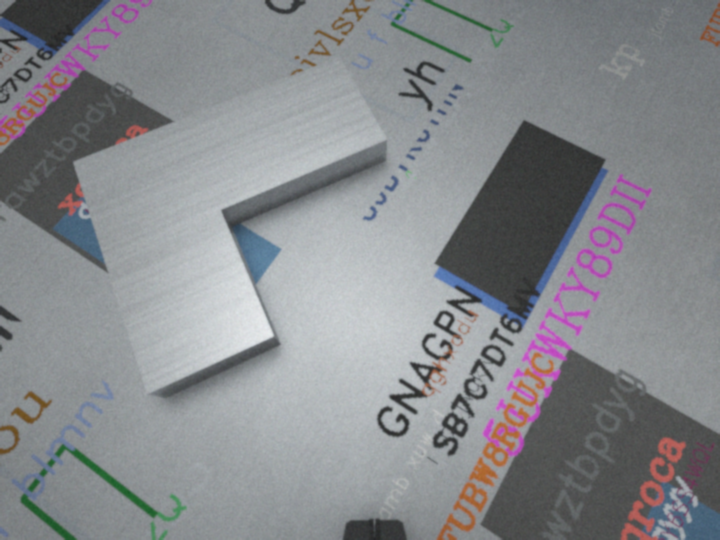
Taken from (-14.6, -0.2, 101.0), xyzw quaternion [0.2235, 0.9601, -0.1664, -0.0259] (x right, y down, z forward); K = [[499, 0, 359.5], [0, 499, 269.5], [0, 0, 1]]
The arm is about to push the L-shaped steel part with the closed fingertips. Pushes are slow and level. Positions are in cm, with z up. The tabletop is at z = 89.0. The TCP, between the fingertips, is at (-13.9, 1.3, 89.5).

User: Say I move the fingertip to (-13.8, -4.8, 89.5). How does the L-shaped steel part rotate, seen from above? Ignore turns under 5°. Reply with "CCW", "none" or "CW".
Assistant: none
